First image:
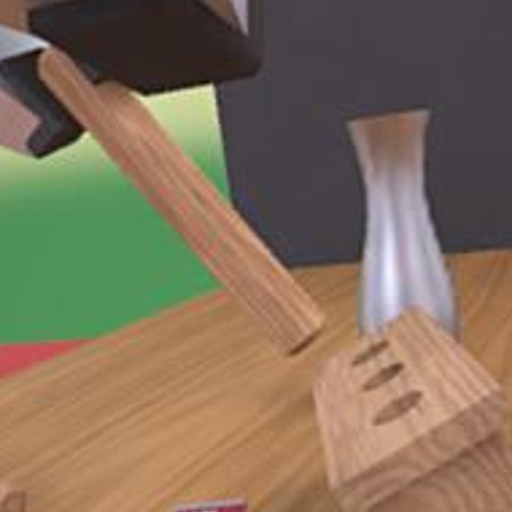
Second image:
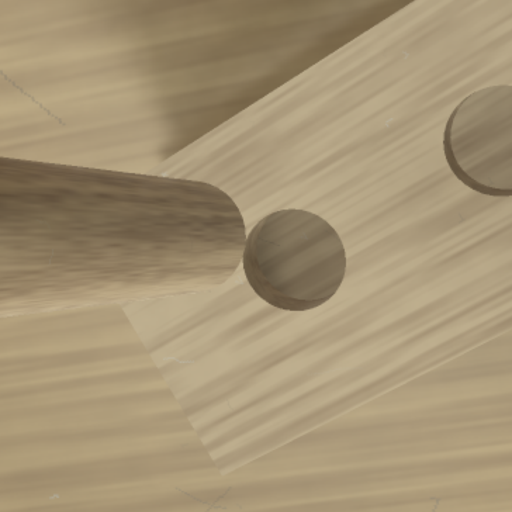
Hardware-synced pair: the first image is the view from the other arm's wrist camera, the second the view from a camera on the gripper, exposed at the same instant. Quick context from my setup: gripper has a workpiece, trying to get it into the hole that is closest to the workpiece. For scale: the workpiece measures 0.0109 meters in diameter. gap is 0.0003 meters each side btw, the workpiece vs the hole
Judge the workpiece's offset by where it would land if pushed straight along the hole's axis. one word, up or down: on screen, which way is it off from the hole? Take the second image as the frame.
up
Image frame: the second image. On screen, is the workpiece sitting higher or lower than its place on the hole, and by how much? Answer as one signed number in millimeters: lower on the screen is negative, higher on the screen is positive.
+5.4 mm
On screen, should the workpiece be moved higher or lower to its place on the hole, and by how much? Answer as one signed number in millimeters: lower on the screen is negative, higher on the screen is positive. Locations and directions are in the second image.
-5.4 mm
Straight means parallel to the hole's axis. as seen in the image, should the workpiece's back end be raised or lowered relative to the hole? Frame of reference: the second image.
it should be lowered.
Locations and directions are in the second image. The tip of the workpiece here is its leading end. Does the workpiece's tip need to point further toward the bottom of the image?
No
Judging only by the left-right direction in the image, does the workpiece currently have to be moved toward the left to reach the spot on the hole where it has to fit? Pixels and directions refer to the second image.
No
